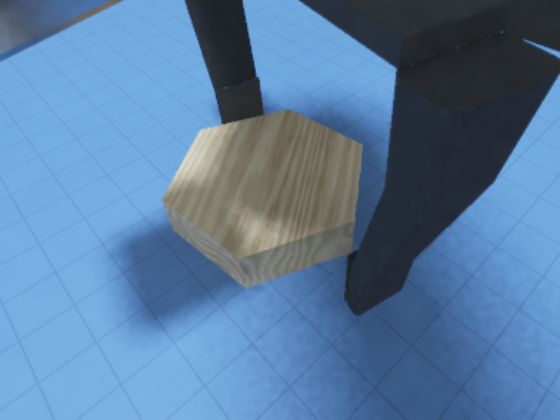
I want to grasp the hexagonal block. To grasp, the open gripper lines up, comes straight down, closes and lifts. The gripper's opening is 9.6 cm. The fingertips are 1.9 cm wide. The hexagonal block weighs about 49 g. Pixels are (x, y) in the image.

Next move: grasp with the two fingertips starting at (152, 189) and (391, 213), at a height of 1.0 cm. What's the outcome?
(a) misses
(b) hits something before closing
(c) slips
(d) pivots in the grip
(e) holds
e
